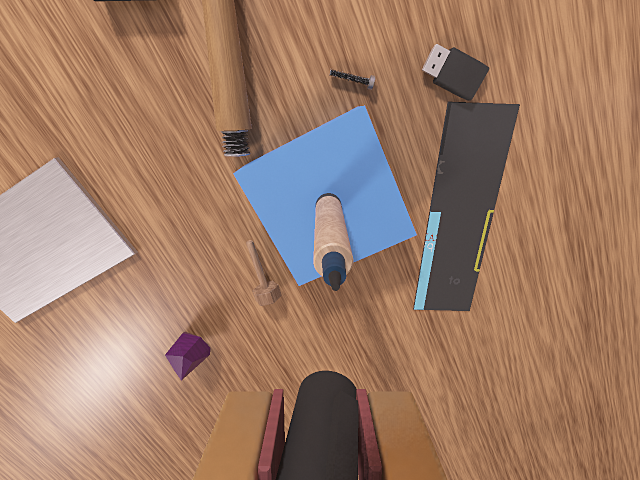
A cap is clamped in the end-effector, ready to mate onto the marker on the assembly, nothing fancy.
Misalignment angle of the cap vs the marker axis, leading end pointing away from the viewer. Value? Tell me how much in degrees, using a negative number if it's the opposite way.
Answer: 6

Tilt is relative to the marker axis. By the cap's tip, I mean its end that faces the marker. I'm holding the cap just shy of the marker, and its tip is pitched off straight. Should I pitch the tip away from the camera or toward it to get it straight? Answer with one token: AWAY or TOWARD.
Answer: TOWARD

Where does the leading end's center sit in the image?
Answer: (328,395)

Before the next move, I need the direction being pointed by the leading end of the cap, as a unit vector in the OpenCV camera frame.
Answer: [0.12, -0.28, 0.95]

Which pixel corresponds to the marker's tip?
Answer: (335,287)

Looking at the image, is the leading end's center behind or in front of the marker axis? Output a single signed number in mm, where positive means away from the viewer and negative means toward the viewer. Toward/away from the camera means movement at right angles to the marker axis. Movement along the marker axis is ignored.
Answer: 9.5

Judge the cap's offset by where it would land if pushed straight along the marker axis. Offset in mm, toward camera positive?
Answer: -9.5 mm

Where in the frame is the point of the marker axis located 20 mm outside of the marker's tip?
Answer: (339,329)

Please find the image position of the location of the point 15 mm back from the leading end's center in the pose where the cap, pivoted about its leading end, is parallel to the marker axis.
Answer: (330,463)

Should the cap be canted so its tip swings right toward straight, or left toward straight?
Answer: Left

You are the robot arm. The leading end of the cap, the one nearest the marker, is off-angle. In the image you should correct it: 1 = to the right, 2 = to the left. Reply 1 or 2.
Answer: 2

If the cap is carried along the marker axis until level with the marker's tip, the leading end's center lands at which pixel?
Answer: (326,314)
